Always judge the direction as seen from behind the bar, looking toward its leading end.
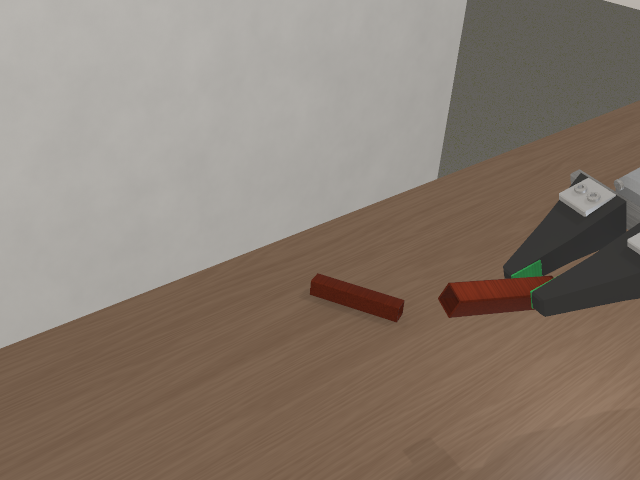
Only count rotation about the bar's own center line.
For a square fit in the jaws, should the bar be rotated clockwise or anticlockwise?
Clockwise
